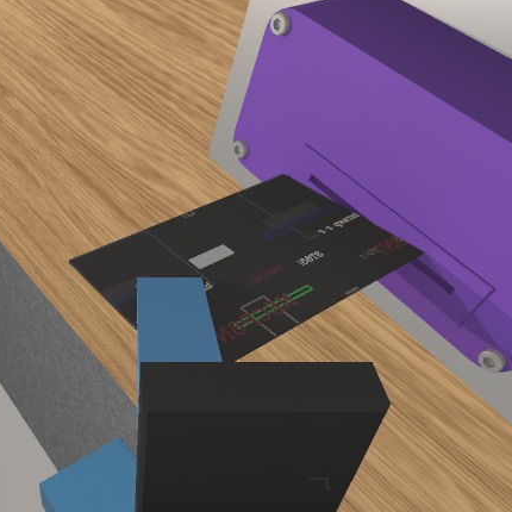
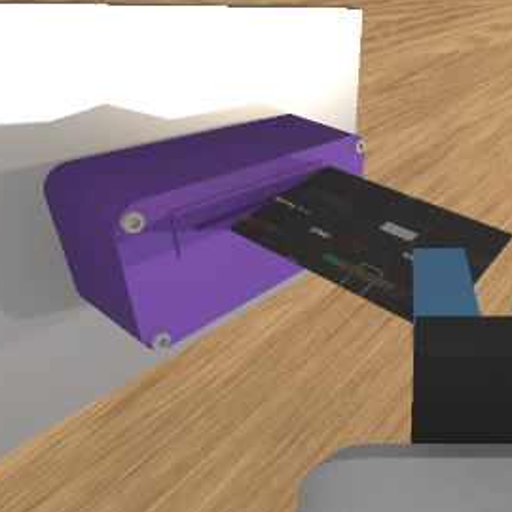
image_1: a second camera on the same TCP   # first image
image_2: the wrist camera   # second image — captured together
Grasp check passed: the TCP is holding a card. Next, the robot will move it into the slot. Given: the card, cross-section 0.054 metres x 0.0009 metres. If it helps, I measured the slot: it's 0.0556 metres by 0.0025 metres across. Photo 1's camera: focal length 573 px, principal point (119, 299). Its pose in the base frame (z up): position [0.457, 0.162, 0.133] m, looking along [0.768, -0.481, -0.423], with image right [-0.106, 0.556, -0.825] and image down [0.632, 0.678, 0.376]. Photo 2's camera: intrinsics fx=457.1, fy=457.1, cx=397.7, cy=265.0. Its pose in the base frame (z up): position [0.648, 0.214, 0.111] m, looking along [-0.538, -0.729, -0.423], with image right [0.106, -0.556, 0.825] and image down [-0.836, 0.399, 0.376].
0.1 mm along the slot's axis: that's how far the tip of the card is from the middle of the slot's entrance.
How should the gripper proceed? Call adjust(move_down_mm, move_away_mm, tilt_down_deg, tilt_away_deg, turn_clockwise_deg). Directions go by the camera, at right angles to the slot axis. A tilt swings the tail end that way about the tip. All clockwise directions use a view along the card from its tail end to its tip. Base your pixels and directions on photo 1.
adjust(9.6, -5.7, 0, 0, 11)
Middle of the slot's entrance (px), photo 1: (375, 230)
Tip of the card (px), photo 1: (347, 210)
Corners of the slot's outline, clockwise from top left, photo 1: (311, 175), (454, 289), (449, 295), (308, 181)
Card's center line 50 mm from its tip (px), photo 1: (229, 265)
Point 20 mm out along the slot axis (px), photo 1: (331, 253)
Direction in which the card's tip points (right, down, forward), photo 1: [0.82, -0.38, 0.42]
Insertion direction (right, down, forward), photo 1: [0.82, -0.38, 0.42]
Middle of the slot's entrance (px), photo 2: (260, 203)
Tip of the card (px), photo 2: (282, 194)
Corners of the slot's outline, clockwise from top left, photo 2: (195, 225), (311, 181), (311, 186), (196, 232)
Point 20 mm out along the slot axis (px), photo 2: (299, 221)
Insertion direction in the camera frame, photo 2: [-0.82, -0.38, 0.42]
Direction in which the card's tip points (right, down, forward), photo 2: [-0.82, -0.38, 0.42]
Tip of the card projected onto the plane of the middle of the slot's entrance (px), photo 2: (282, 194)
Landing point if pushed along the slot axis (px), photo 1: (347, 209)
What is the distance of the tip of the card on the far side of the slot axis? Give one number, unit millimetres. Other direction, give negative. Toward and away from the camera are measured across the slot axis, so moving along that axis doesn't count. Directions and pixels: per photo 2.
8.9
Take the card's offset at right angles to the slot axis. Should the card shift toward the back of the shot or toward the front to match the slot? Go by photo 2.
Toward the front
